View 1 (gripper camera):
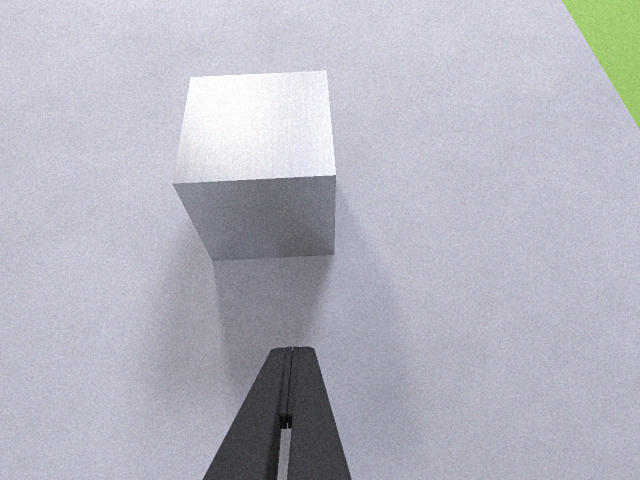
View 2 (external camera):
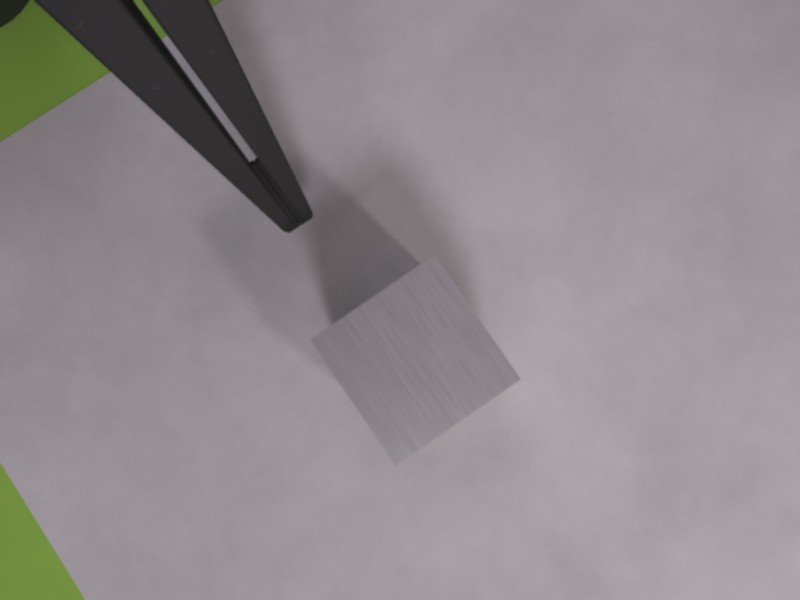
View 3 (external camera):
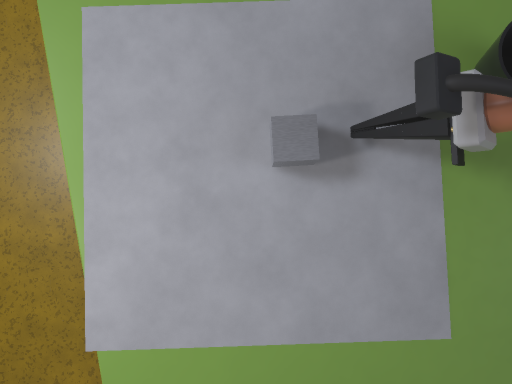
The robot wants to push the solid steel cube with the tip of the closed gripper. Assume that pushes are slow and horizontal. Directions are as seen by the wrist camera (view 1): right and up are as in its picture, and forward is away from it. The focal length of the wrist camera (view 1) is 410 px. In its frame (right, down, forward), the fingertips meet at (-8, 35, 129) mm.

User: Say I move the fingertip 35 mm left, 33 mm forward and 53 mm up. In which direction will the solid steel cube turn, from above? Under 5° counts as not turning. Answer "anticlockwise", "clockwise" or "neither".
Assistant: clockwise
